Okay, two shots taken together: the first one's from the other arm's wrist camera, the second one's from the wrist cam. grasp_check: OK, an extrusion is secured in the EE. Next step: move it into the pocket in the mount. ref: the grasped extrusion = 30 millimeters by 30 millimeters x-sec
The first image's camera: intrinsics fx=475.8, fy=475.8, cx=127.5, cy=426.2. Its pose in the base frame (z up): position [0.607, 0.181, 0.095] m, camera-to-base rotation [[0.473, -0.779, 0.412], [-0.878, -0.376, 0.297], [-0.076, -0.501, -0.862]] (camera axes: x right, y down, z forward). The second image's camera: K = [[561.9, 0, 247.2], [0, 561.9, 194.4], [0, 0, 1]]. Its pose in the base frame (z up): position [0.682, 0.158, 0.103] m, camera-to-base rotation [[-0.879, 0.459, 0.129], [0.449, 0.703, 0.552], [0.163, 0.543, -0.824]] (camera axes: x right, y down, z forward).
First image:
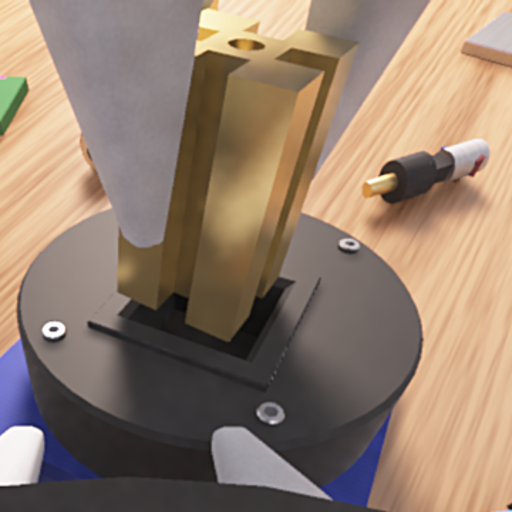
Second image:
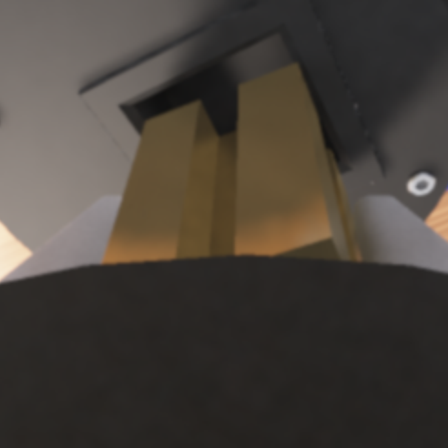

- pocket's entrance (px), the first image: (209, 297)
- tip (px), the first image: (200, 283)
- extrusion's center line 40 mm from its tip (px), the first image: (235, 100)
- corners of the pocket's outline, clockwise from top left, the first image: (179, 251), (287, 283), (246, 355), (126, 313)
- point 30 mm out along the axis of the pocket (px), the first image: (229, 176)
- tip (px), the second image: (250, 158)
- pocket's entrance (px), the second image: (241, 138)
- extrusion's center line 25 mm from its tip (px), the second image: (251, 239)
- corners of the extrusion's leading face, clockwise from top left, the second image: (145, 120), (297, 62), (346, 192), (212, 235)
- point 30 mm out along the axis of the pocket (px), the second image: (243, 240)
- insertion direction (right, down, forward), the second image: [-0.02, -0.61, 0.79]
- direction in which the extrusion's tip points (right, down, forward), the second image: [0.00, -0.57, 0.82]
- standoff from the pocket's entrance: 3 mm
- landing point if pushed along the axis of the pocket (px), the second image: (250, 148)
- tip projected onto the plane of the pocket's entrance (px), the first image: (198, 295)
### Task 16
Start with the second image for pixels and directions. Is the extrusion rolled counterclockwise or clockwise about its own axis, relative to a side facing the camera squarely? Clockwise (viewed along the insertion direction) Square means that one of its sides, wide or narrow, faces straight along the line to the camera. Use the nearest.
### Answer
counterclockwise
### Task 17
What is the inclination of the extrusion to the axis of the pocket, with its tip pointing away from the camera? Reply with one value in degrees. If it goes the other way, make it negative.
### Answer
3
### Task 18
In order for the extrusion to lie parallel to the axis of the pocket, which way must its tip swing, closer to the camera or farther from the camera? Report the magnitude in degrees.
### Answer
closer, 3 degrees
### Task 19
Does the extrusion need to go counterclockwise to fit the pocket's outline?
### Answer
Yes
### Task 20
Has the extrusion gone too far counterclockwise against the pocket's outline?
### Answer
No
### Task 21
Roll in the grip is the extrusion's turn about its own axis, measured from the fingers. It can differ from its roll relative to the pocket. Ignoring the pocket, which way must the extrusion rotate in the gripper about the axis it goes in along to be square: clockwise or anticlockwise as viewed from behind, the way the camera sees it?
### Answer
clockwise
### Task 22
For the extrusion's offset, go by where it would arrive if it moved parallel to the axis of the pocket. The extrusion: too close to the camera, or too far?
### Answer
Too far
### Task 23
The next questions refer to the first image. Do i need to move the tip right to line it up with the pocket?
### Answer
yes
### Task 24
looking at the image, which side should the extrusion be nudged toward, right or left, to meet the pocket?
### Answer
right
